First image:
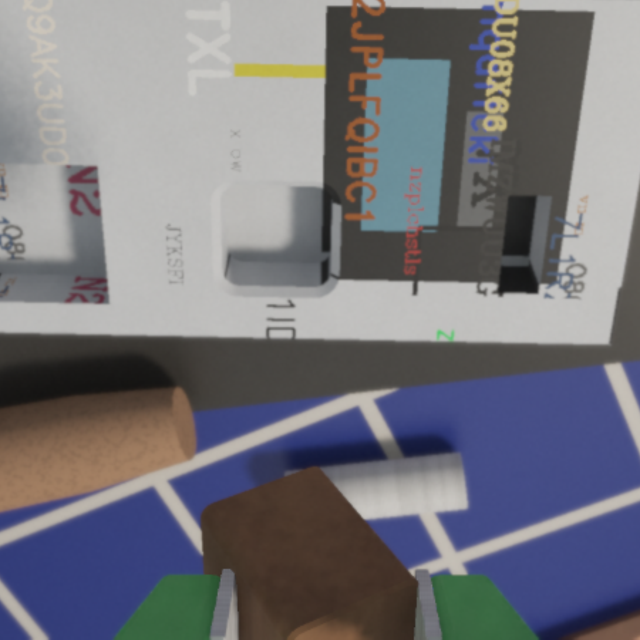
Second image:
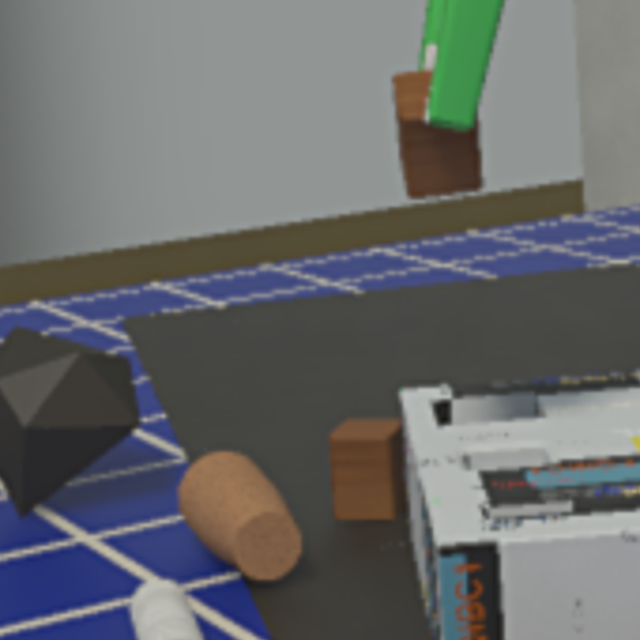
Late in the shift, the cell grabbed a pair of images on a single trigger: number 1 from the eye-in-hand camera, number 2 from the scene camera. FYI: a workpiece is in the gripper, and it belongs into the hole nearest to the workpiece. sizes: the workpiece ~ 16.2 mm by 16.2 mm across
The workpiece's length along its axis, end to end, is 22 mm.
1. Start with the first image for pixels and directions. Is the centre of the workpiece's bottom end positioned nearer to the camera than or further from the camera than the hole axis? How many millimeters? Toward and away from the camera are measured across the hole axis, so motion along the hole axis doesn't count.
Further, 10.0 mm

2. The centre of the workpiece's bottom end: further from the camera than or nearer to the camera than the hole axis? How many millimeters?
Further, 10.0 mm

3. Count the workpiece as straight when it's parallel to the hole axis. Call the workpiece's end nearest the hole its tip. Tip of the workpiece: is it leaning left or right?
Left.

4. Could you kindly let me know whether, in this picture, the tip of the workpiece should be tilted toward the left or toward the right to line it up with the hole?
The tip should be tilted toward the right.

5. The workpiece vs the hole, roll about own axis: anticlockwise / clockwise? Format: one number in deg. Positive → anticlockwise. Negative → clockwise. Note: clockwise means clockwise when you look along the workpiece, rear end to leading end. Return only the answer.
1.2
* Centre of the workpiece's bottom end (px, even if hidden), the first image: (262,532)
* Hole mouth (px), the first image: (276,240)
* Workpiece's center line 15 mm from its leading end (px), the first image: (323,616)
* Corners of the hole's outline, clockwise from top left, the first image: (218,187), (333,190), (330,291), (221,289)
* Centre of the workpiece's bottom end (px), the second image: (441,173)
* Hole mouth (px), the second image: (506,455)
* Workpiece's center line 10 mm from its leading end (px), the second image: (438,136)
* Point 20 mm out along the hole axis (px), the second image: (500,364)
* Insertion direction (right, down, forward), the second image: [0.07, 0.99, 0.12]
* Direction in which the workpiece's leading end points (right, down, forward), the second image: [0.07, 0.79, 0.61]
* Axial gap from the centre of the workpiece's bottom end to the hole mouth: 62.3 mm
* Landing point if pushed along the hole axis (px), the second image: (459,460)
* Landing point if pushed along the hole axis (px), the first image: (282,294)

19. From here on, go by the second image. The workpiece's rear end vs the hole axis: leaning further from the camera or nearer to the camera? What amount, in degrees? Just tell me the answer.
Nearer, 30.4°

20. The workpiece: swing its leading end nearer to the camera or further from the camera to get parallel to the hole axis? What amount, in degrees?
Nearer, 30.4°
